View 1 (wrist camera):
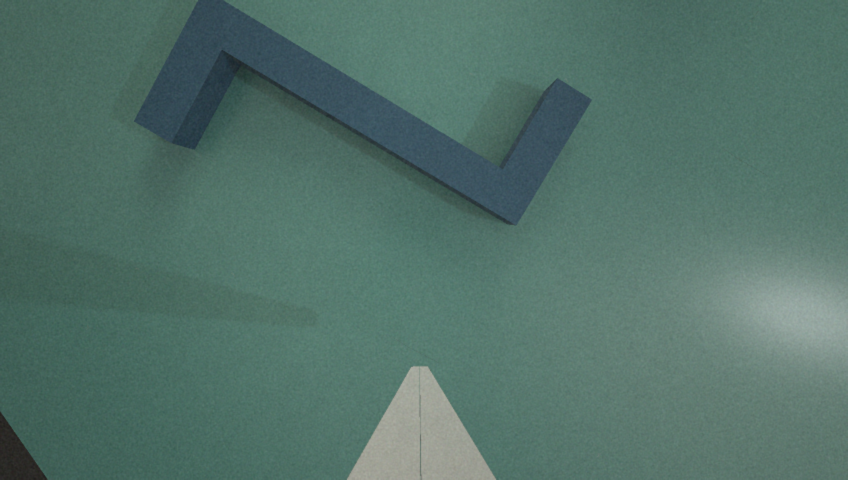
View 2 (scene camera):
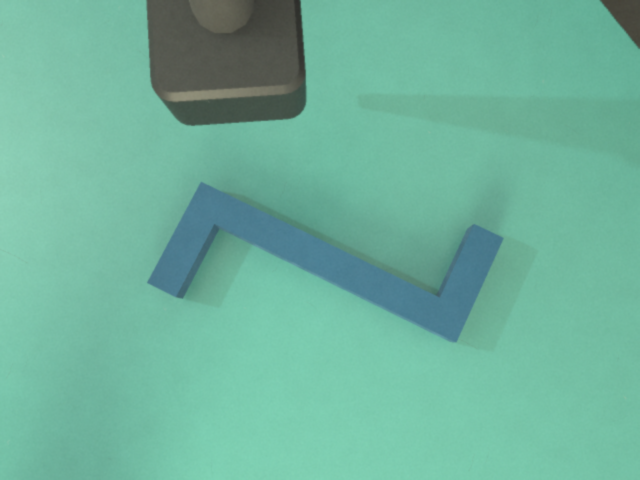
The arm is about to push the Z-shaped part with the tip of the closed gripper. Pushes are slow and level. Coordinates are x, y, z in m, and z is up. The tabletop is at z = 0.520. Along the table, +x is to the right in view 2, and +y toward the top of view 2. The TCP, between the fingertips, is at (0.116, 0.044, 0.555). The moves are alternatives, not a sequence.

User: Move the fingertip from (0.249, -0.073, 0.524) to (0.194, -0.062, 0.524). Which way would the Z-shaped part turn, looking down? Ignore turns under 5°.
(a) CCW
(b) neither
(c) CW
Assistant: b

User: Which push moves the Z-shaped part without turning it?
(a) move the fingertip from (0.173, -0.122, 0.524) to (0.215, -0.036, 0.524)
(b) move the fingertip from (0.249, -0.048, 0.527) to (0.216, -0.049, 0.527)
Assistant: (b)

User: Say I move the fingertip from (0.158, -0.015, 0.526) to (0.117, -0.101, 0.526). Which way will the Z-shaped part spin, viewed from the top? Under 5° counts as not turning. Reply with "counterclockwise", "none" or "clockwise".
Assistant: counterclockwise

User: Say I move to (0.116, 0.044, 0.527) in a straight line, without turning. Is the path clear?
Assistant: Yes.

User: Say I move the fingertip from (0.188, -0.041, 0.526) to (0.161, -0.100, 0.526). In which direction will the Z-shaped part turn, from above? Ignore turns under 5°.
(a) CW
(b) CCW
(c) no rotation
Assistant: a

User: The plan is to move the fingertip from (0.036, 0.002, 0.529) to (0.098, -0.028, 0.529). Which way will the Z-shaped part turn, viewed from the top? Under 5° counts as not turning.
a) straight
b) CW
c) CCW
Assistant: a

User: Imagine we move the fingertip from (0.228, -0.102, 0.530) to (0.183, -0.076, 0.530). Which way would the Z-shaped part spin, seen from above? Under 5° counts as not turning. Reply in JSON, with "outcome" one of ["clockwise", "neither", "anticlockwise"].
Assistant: {"outcome": "neither"}

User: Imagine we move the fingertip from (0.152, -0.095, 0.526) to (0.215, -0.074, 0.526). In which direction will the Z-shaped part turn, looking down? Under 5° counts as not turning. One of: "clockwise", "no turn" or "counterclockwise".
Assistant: counterclockwise

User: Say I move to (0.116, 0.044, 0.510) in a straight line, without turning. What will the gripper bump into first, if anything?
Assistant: The table

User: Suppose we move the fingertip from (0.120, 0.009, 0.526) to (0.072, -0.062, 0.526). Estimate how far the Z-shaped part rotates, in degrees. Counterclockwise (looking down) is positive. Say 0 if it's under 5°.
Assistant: 28

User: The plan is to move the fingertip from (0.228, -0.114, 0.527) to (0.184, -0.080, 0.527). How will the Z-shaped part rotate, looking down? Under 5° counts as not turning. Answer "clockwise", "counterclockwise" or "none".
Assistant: none

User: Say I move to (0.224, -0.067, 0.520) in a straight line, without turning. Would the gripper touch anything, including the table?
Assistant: Yes
